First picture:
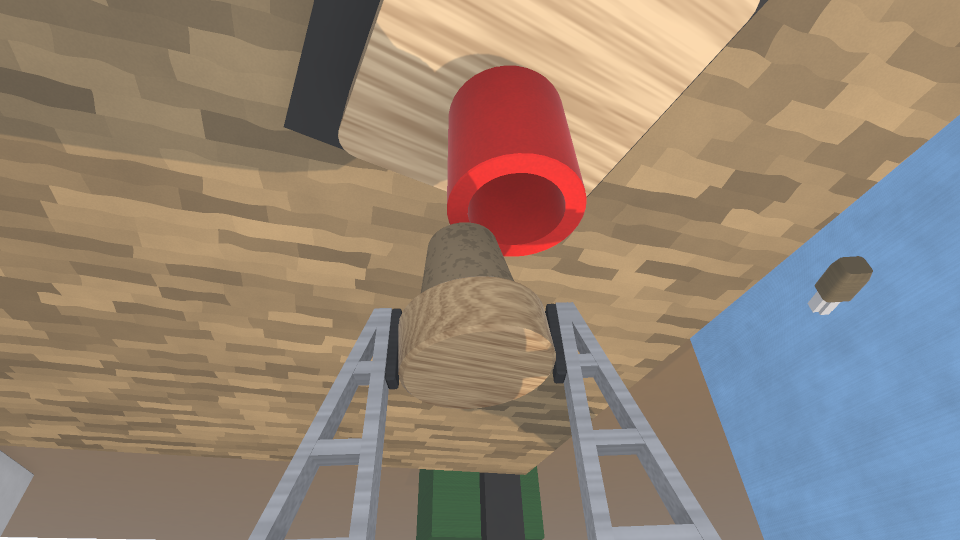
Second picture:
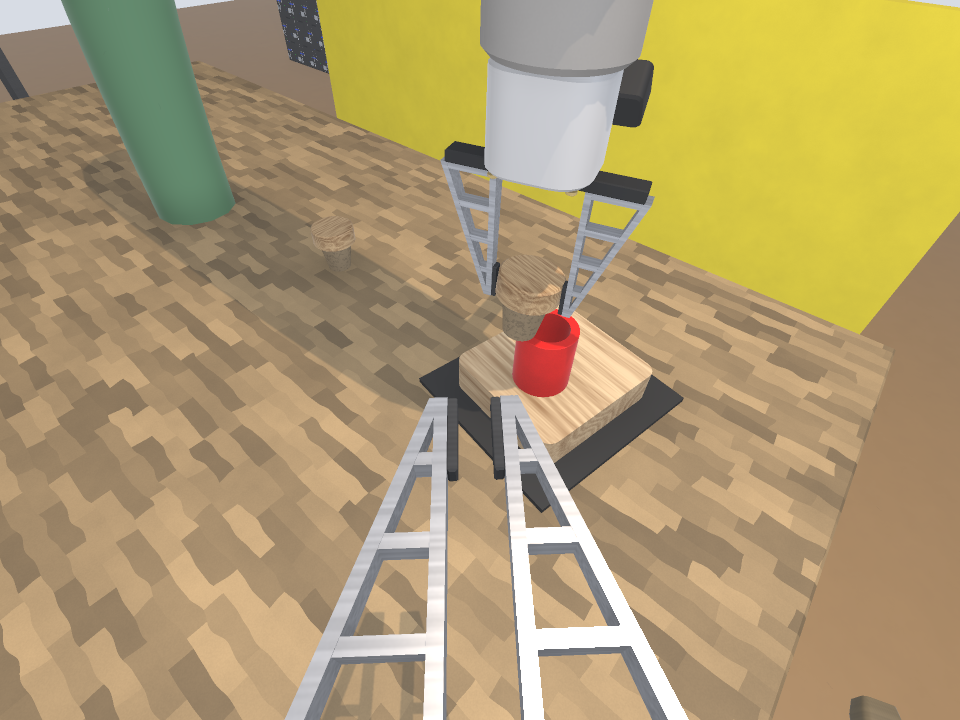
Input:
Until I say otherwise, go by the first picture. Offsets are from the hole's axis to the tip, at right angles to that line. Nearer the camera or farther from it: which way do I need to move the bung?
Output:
Nearer the camera.

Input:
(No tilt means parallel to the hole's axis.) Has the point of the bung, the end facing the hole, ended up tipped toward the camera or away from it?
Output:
Away from it

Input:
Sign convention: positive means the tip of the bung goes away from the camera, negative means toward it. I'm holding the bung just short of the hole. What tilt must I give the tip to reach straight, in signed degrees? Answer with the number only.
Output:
-2

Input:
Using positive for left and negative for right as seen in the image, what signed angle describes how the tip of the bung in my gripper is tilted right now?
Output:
5°

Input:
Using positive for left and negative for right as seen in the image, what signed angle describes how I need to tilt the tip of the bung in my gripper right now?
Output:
-5°

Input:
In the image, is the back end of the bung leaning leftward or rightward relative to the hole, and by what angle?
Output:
Rightward, 5°

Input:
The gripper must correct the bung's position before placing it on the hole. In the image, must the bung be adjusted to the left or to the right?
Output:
To the right
